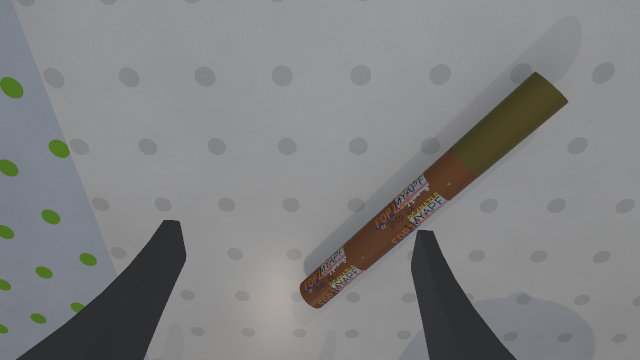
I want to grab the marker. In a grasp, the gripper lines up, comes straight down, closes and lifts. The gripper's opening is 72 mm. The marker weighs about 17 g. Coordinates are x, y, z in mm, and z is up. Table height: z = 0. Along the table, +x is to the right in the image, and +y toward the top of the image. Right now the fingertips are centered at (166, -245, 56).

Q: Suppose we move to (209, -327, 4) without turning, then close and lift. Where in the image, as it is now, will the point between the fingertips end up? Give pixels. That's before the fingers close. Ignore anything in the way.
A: (391, 301)

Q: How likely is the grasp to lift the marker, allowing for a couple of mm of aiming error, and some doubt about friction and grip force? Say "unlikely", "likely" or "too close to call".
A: unlikely
